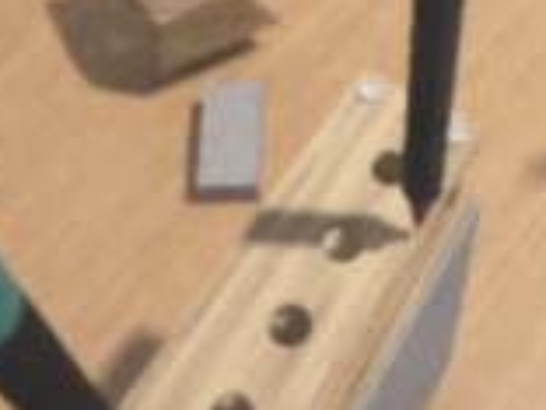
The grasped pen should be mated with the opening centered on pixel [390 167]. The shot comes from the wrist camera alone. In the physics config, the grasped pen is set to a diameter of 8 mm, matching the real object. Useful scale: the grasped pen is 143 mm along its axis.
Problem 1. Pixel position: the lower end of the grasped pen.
[417, 230]
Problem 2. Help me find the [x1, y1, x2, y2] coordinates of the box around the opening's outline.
[370, 150, 410, 185]
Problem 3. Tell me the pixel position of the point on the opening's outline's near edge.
[389, 185]
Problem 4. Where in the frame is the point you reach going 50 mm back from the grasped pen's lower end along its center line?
[432, 72]
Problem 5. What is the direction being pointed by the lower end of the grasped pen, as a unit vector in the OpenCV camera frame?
[0.04, 0.68, 0.73]
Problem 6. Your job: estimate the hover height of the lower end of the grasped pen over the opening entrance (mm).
2.3 mm
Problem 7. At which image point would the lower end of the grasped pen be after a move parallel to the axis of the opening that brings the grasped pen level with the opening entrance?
[417, 235]
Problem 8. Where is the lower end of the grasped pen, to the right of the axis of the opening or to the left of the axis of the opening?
Right
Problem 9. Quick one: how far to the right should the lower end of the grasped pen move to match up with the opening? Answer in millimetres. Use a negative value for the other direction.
-6.4
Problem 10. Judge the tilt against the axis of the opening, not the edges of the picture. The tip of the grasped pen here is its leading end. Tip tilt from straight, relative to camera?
5° toward the camera.
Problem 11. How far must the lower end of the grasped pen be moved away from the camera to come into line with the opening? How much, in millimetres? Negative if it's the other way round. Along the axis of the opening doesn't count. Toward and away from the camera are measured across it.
15.2
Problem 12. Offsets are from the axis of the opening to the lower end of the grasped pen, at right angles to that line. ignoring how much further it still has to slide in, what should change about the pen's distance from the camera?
make it farther
